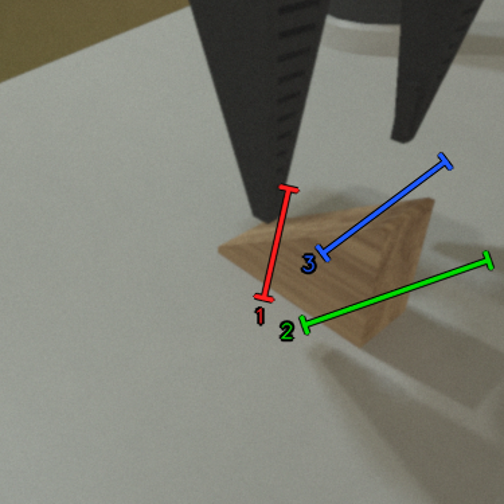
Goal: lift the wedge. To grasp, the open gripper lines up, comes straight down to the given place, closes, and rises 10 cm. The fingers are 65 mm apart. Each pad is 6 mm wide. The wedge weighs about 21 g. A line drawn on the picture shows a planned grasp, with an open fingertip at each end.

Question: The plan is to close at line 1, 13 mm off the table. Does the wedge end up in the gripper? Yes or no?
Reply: No
